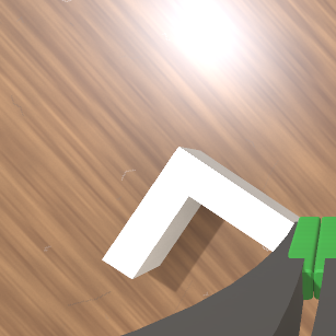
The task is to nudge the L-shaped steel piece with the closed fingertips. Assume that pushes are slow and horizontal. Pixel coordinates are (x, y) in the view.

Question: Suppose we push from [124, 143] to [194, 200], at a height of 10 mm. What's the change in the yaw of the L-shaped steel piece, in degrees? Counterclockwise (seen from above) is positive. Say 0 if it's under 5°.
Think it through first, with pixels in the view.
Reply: In the view, it goes mostly right.
The center of mass is at [204, 209].
The push's line passes through the center of mass.
Pushing right, through the center of mass, slides it with almost no turn.
Answer: 0
